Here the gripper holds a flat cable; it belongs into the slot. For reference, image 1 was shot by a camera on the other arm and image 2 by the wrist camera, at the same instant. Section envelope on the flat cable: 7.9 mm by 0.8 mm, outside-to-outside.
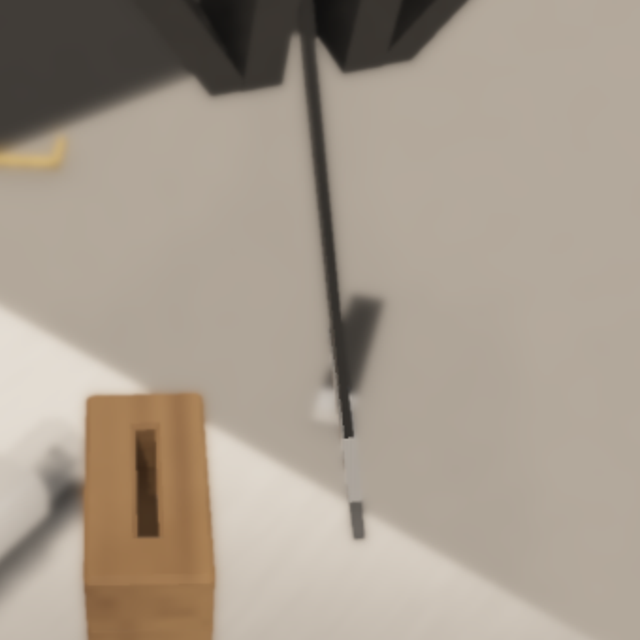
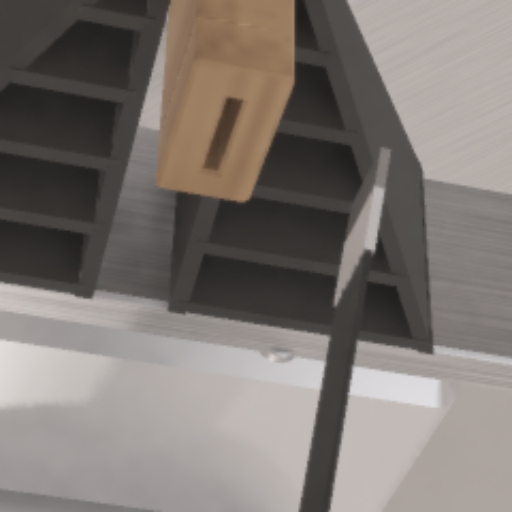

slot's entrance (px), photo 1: (146, 478)
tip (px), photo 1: (351, 484)
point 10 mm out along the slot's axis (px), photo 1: (145, 366)
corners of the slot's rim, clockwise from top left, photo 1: (135, 426), (155, 426), (159, 534), (137, 534)
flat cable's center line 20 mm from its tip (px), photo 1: (328, 255)
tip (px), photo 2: (370, 178)
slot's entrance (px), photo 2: (222, 137)
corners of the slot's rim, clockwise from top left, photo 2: (227, 99), (243, 102), (218, 173), (202, 170)
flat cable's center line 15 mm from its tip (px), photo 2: (344, 334)
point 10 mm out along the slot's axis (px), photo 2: (218, 238)
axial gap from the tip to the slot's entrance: 0.4 mm
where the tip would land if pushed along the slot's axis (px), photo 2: (370, 174)
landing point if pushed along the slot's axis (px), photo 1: (350, 489)
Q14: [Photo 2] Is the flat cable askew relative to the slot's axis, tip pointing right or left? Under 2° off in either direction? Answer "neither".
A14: right
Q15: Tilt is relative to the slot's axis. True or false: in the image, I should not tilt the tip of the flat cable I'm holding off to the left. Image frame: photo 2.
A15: False
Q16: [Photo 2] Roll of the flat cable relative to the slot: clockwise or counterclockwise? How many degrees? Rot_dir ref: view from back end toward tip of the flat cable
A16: 0.5° clockwise
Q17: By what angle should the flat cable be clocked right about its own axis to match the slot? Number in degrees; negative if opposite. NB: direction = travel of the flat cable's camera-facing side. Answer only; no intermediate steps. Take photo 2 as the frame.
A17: -0.5
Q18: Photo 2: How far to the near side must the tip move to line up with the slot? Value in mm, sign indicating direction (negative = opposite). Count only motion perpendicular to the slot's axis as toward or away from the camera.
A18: 4.4
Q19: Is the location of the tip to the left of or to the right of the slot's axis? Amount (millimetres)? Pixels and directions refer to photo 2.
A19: 11.6 mm right
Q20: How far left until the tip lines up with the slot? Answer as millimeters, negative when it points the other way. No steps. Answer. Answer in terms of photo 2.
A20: 11.6
